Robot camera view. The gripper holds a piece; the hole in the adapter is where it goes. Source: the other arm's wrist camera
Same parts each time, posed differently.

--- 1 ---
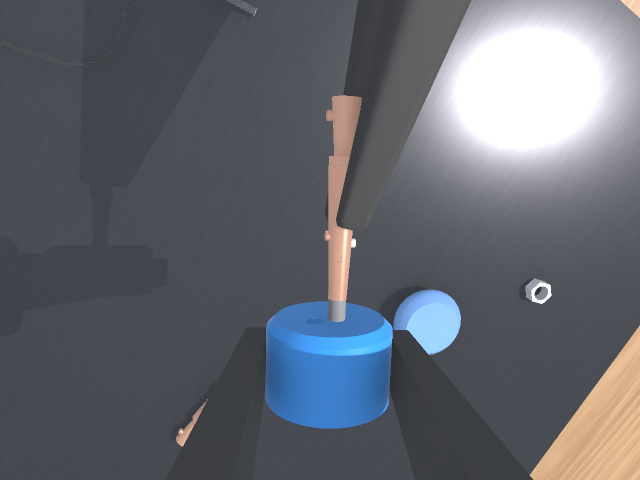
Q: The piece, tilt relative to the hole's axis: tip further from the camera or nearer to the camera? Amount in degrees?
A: 1 degree nearer
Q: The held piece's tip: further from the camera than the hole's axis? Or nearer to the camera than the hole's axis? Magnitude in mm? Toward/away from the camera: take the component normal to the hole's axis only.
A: 2 mm further
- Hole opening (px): [314, 321]
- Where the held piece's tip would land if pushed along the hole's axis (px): [336, 319]

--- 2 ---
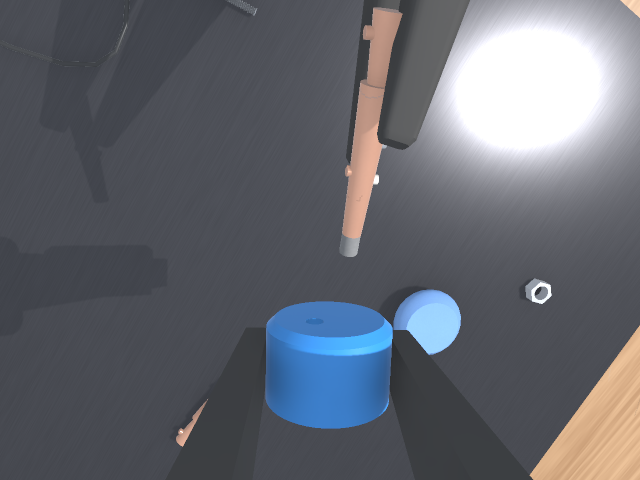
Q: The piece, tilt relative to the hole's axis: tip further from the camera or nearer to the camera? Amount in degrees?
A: 21 degrees further
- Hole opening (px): [314, 321]
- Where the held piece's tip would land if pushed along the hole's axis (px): [345, 322]

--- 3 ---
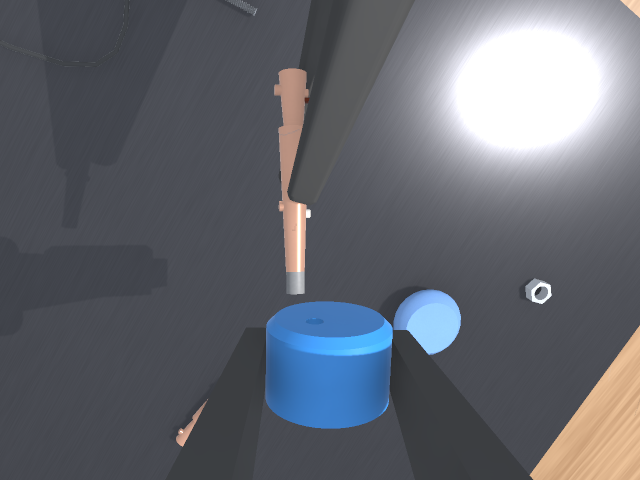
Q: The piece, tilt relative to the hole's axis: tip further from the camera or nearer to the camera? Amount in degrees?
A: 11 degrees nearer
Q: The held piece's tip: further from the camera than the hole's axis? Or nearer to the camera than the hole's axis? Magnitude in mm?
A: 1 mm nearer
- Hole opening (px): [314, 321]
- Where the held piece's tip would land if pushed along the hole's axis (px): [295, 322]

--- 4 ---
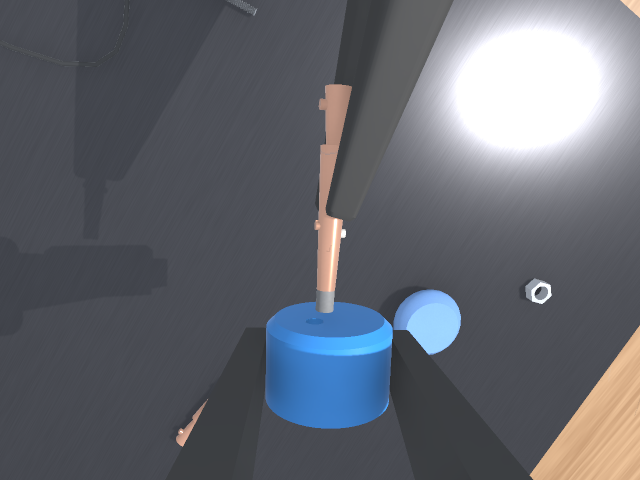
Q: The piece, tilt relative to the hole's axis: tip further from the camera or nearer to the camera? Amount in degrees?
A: 3 degrees nearer
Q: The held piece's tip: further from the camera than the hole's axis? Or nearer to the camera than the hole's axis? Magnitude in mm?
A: 1 mm further
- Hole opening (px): [314, 321]
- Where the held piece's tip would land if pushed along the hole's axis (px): [324, 320]

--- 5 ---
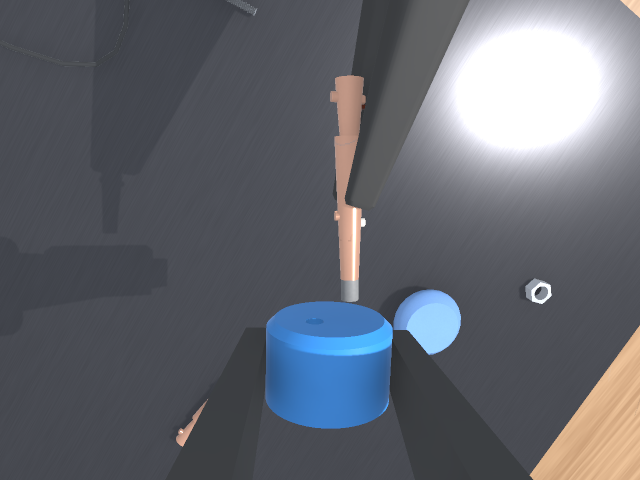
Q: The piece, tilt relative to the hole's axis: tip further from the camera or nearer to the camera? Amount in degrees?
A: 3 degrees nearer
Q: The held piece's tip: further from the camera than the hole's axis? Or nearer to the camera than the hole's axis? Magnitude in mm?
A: 3 mm further
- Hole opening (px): [314, 321]
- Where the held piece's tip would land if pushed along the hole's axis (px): [348, 319]

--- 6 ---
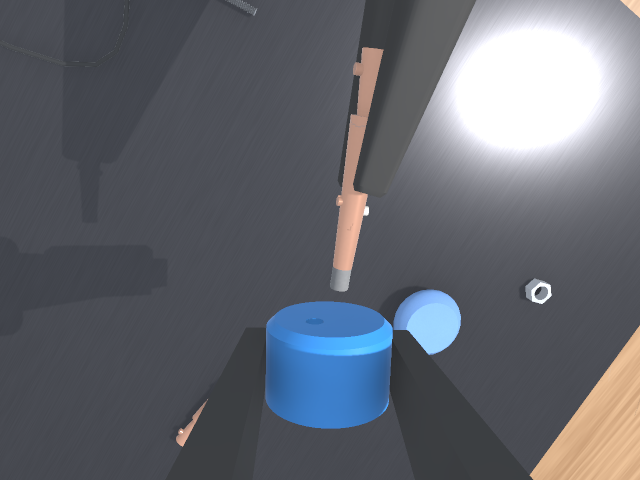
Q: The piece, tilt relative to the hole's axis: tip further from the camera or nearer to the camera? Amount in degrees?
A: 7 degrees further
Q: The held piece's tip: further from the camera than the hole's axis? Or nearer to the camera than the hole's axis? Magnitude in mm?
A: 3 mm nearer
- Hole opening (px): [314, 321]
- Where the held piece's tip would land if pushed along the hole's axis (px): [337, 325]

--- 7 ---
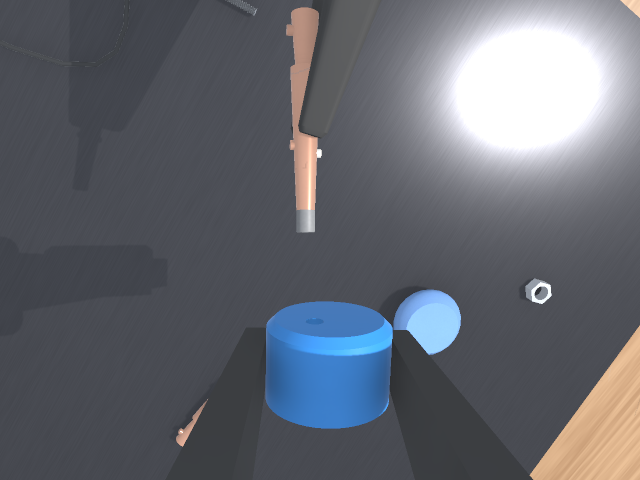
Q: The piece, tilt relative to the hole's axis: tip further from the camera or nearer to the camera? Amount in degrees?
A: 12 degrees nearer
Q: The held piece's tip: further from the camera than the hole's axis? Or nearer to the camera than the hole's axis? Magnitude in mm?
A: 1 mm further
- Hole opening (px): [314, 321]
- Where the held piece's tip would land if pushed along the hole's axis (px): [303, 319]

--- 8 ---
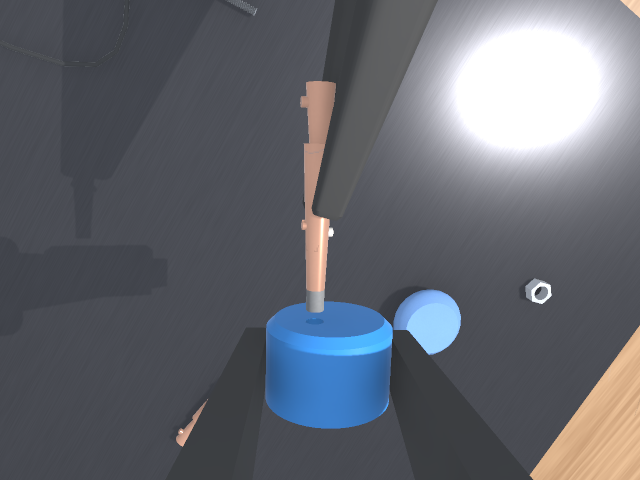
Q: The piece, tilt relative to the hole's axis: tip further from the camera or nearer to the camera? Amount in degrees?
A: 0 degrees
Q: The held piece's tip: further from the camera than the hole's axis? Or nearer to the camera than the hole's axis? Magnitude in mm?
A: 0 mm
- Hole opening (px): [314, 321]
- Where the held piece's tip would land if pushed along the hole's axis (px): [314, 321]
